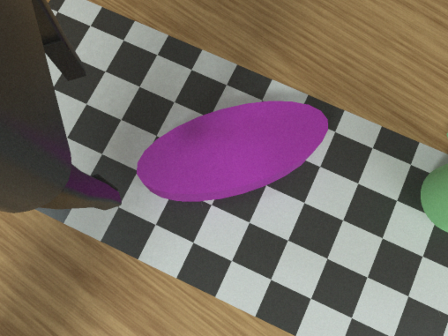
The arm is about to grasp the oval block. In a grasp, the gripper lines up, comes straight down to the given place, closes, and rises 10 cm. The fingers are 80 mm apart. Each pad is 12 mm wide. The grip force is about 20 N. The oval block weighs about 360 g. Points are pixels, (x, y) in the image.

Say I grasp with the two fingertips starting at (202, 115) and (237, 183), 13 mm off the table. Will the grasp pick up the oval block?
No
